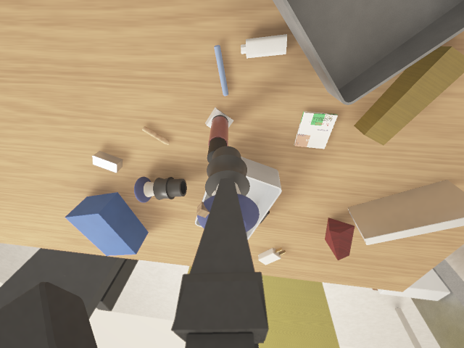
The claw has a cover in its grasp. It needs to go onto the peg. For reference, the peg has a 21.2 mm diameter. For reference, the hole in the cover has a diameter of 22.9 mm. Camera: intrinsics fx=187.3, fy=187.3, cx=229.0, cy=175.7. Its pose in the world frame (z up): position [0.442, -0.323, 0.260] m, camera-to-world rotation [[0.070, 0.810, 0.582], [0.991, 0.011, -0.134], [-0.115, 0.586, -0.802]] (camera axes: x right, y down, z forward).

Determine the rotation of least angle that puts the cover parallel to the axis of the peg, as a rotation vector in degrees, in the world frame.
[2, 0, 0]

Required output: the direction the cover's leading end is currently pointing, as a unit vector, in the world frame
[-0.09, -0.14, -0.99]

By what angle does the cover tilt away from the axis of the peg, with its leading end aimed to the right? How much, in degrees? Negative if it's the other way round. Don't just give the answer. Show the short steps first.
Leading end at [226, 158]
30 mm back along its center line: [227, 177]
If it were straight, that would be at [226, 177]
The difference has a component of 0.9 px to the right
At about 1.07 px/mm, that's 0.9 / 1.07 = 0.8 mm
Its rear end leans asin(0.8 / 30) = 2° that way, so its leading end points to the left
So: -2

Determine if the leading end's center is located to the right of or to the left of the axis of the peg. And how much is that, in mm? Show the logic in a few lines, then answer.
Leading end at [226, 158], peg at [216, 158]
Gap along the axis ≈ 3.3 mm
Pushed straight on, it lands at [226, 156]
Its miss has a component of 9.6 px to the right
Scale that way ≈ 0.94 px/mm
Offset = 9.6 / 0.94 = 10.2 mm
So: 10.2 mm right

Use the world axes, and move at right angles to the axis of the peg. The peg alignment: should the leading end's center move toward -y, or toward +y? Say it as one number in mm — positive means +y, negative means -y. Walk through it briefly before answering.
Move to the right ≈ -10.3 mm, along [0.14, 0.98, -0.12]
Move further from the camera ≈ 3.5 mm, along [0.99, -0.15, -0.07]
y: -10.3 × 0.98 + 3.5 × -0.15 = -10.6 mm
So: -10.6

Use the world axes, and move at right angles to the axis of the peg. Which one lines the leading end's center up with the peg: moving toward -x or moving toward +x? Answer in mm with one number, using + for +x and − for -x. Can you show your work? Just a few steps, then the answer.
Move to the right ≈ -10.3 mm, along [0.14, 0.98, -0.12]
Move further from the camera ≈ 3.5 mm, along [0.99, -0.15, -0.07]
x: -10.3 × 0.14 + 3.5 × 0.99 = 2.0 mm
So: 2.0
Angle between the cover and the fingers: 2 degrees
